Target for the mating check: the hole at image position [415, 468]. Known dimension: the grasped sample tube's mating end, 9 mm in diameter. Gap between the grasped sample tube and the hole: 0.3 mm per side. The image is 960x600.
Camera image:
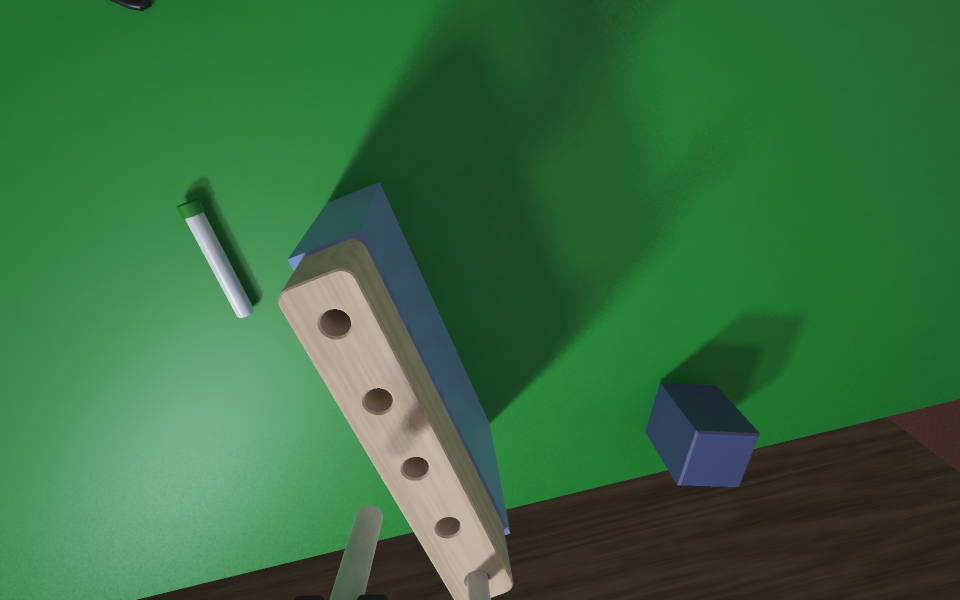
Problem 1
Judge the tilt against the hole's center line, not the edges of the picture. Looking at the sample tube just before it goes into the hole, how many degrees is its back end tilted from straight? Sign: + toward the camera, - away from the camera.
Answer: +2.7°
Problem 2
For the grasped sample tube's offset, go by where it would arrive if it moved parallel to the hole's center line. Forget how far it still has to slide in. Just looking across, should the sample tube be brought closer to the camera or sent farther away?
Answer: closer
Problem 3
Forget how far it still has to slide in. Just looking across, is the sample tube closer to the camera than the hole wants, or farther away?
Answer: farther away
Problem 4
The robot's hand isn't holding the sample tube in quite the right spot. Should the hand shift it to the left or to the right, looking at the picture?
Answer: It should shift it to the right.
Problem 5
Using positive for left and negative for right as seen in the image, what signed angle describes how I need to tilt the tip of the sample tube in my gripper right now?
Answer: 6.3°
